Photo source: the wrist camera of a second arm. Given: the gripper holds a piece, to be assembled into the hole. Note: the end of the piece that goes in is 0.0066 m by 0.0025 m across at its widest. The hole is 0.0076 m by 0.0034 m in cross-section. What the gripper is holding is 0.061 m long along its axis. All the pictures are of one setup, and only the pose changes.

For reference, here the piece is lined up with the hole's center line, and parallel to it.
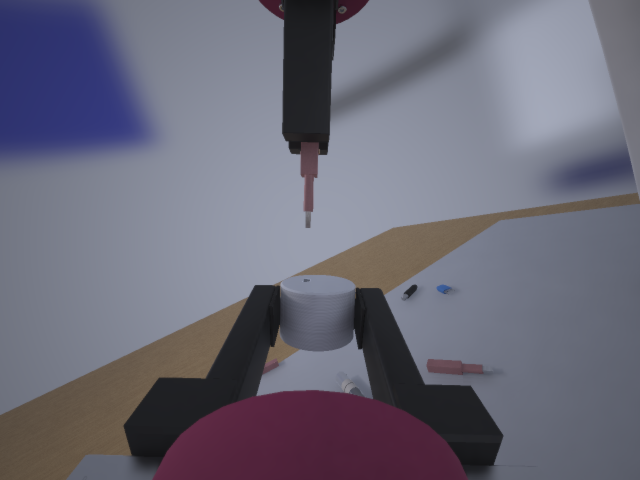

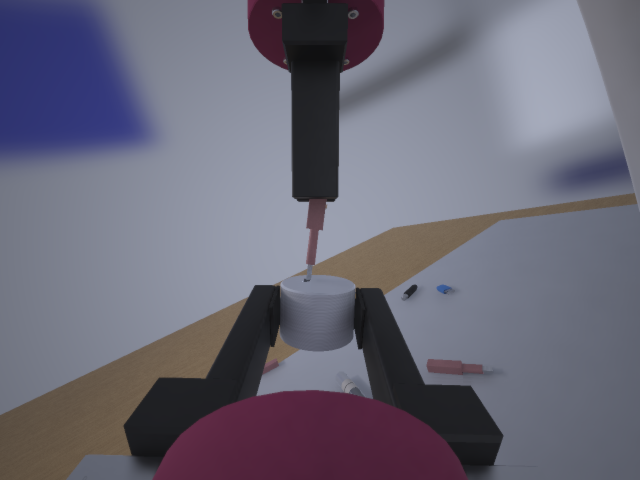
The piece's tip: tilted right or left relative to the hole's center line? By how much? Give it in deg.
left, 5 degrees

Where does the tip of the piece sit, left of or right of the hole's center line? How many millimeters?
right, 1.1 mm

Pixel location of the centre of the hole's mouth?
(306, 280)

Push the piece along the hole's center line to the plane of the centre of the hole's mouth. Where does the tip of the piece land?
(308, 279)

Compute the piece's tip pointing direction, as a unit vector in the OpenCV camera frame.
[-0.12, 0.99, 0.08]

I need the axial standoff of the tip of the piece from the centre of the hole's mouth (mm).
0.6 mm

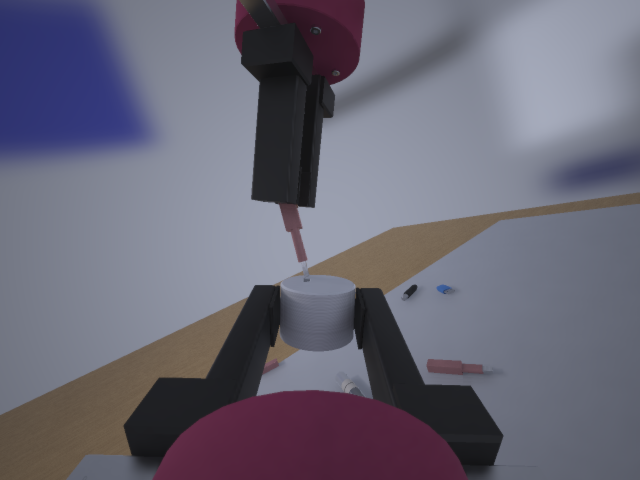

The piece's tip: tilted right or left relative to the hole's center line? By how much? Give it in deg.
right, 16 degrees

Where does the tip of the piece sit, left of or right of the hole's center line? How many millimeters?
right, 0.2 mm

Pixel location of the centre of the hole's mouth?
(306, 280)

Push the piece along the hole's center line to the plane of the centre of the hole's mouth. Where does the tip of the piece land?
(307, 278)

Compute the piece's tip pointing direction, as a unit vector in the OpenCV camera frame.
[0.26, 0.96, -0.05]

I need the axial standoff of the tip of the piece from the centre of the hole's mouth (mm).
0.9 mm

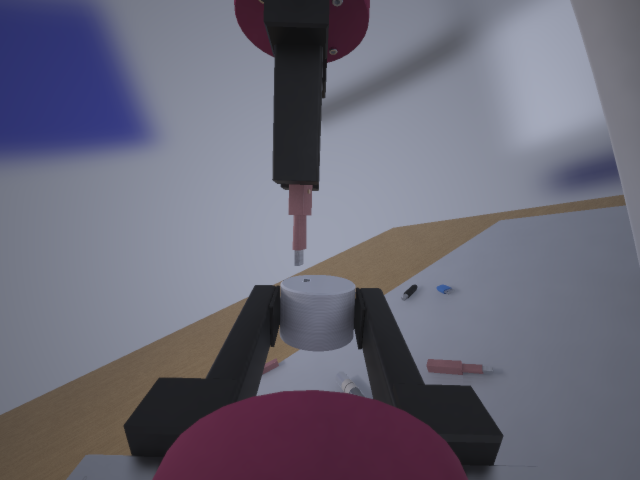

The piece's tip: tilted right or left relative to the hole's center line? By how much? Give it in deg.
0 degrees

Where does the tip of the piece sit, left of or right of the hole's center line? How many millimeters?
left, 4.3 mm

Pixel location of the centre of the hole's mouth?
(306, 280)

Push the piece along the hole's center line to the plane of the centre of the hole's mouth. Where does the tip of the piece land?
(298, 278)

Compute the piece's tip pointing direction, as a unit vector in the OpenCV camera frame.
[-0.03, 1.00, 0.08]

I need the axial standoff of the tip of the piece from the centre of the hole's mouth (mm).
7.6 mm

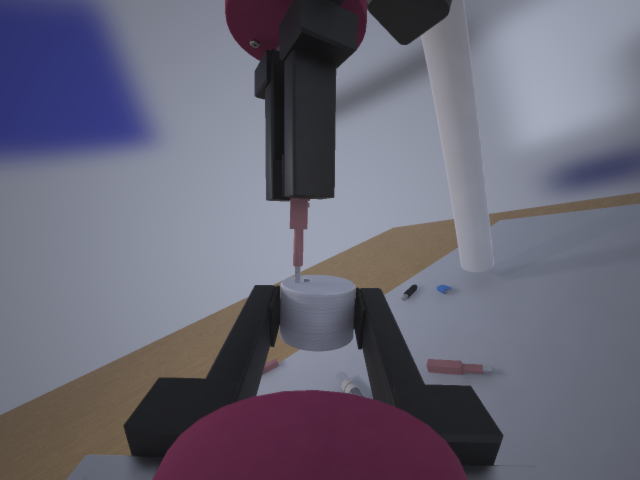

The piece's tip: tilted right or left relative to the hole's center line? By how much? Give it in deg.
0 degrees

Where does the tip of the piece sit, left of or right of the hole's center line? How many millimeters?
left, 4.8 mm

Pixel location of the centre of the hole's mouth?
(306, 280)

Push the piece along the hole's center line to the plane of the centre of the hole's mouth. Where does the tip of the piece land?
(297, 282)

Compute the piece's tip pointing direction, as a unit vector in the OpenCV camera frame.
[-0.03, 1.00, 0.04]

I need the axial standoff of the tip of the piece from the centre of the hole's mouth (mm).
0.3 mm

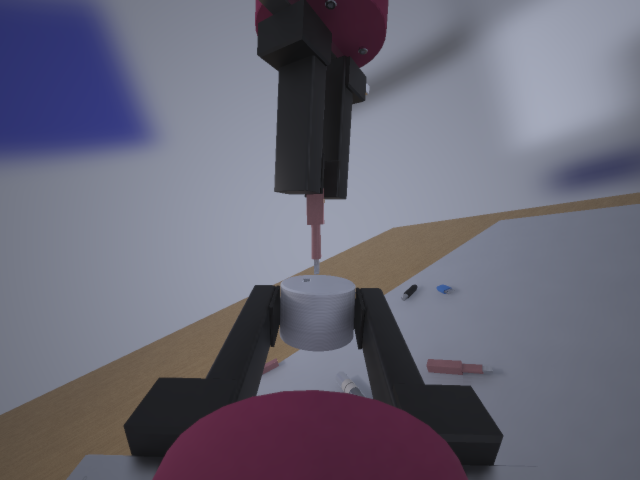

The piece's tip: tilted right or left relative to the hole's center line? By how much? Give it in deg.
right, 3 degrees

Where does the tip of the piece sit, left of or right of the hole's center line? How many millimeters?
right, 5.5 mm

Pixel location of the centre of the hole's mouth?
(306, 280)

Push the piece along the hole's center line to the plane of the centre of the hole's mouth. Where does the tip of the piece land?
(316, 278)

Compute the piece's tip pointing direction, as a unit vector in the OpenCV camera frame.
[0.02, 0.99, 0.11]

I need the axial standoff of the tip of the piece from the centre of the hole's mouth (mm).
3.0 mm

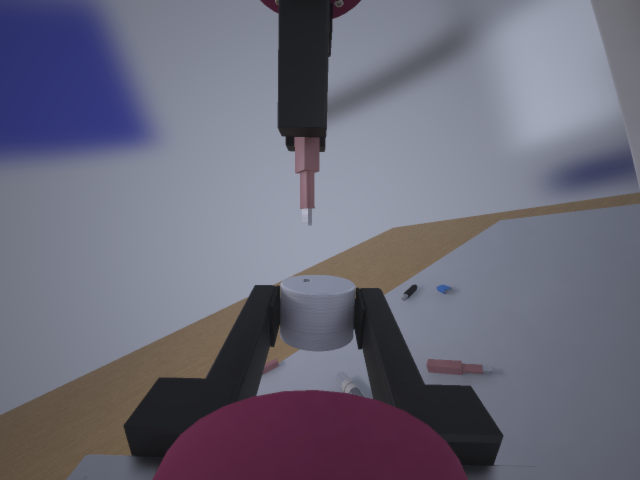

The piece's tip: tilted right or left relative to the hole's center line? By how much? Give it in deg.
right, 2 degrees

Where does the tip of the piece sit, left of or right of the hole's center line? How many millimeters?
left, 0.5 mm

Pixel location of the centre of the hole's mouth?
(306, 280)

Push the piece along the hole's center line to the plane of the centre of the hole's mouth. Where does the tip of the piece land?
(305, 281)

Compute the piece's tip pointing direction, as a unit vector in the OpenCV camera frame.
[0.00, 1.00, 0.07]

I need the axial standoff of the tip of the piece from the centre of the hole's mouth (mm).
29.6 mm

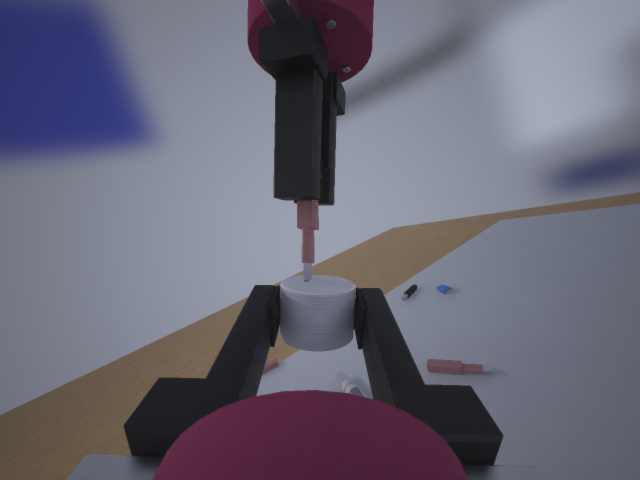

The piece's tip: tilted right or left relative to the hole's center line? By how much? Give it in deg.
right, 1 degree

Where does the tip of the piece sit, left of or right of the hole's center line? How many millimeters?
right, 0.8 mm

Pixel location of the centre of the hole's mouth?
(306, 280)

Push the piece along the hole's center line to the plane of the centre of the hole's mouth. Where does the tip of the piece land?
(308, 281)

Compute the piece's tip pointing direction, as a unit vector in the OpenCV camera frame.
[0.01, 0.99, -0.11]

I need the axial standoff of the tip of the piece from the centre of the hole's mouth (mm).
0.8 mm
